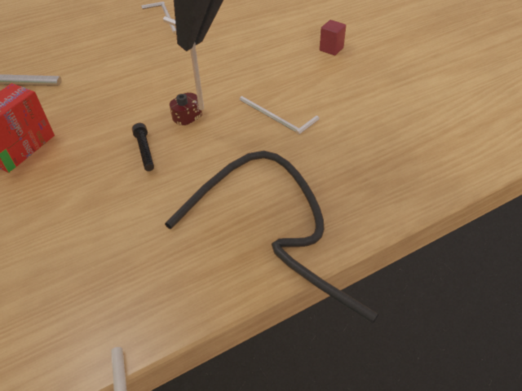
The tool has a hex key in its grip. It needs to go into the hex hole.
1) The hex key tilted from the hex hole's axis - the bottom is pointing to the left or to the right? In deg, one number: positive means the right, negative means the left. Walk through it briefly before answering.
Bottom at [201, 108]
50 mm back along its center line: [193, 53]
If it were straight, that would be at [193, 53]
The difference has a component of 0.0 px to the left
At about 1.38 px/mm, that's 0.0 / 1.38 = 0.0 mm
Its back end leans asin(0.0 / 50) = 0° that way
Answer: 0
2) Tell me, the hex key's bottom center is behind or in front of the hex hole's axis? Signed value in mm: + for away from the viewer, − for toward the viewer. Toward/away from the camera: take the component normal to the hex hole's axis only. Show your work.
Bottom at [201, 108], hex hole at [181, 96]
Gap along the axis ≈ 5.0 mm
Pushed straight in, it lands at [202, 113]
Its miss has a component of 19.7 px toward the viewer
Scale that way ≈ 0.73 px/mm
Offset = 19.7 / 0.73 = 27.0 mm
Answer: -27.0
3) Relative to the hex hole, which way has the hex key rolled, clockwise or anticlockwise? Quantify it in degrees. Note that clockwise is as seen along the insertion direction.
Hard to tell from this view: probably between 6 degrees clockwise and 69 degrees anticlockwise. I'd look again from closer, or from another side.
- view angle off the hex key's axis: 53 degrees
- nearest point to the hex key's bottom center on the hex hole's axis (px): [180, 91]
